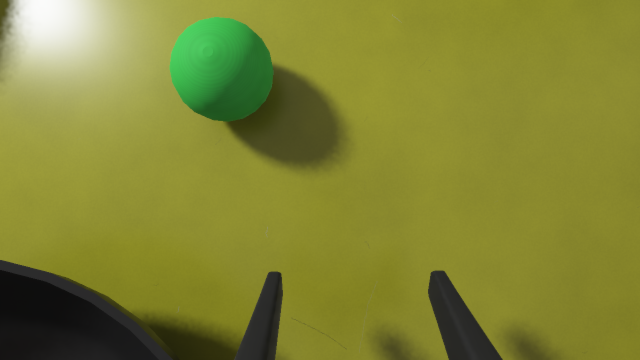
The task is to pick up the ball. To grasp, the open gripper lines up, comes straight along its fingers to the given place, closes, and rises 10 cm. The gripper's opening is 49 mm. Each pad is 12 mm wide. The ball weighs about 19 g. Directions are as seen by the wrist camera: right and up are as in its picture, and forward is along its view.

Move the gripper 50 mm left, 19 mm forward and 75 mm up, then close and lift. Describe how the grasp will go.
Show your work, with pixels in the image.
Open fingertips: [156, 75] and [283, 73]
Their height above the table: 24 mm
Way in: clear.
The fingers overlap it by 15 mm from their tips.
Width at the pads: 37 mm
Once gripped, the pads press on it about 15° from head-on.
Weight: about 19 g
Center of mass: [223, 71]
The pads can hold that.
Answer: It's held firmly, and lifts cleanly.

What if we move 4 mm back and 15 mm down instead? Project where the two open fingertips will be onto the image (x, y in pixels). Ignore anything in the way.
[281, 332] and [432, 331]

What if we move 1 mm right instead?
[285, 283] and [432, 282]
